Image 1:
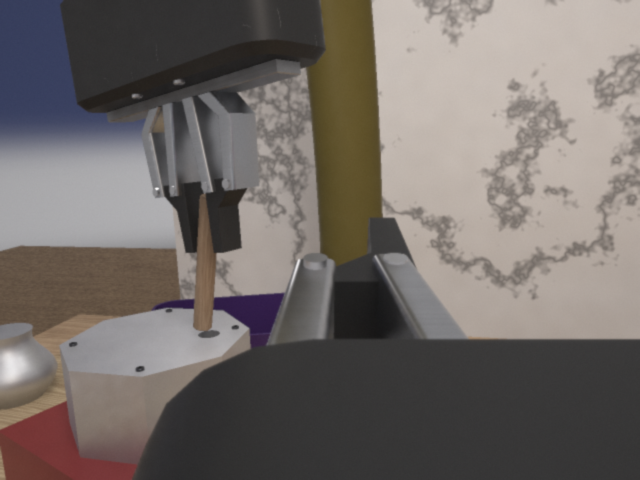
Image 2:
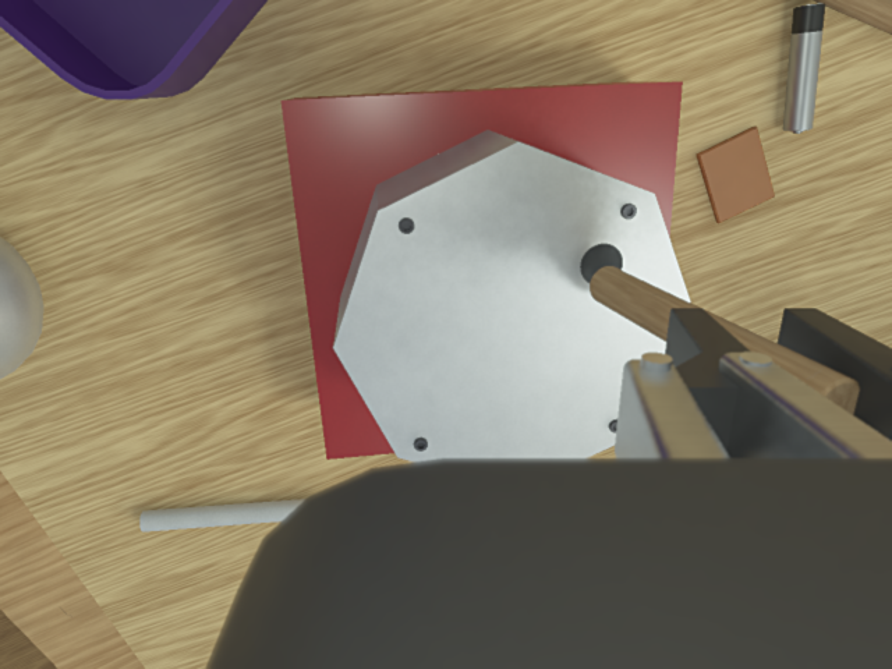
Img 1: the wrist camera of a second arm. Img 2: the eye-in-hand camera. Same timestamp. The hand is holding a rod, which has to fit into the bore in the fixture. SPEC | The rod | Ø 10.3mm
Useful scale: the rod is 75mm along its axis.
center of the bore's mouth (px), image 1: (209, 334)
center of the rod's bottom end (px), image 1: (202, 327)
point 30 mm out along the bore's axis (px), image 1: (205, 282)
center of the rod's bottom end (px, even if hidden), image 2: (605, 284)
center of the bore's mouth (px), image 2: (601, 265)
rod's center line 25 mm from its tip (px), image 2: (660, 313)
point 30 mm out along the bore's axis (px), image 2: (644, 298)
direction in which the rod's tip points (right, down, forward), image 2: [-0.30, -0.34, 0.89]
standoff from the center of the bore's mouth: 5.2 mm
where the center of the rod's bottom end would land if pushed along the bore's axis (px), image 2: (599, 278)
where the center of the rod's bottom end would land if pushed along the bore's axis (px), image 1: (203, 336)
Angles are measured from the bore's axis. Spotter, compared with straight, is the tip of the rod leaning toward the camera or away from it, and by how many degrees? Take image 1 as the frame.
Away from the camera, 9°
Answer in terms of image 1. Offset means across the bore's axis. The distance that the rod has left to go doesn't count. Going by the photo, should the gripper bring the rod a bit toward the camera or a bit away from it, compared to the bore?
A bit away from the camera, 2.1 mm.
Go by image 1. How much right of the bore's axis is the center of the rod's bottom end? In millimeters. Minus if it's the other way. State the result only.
-3.2
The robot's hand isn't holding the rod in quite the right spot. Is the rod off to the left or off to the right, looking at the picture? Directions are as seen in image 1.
It's off to the left.
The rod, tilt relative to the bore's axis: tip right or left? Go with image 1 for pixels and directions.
left
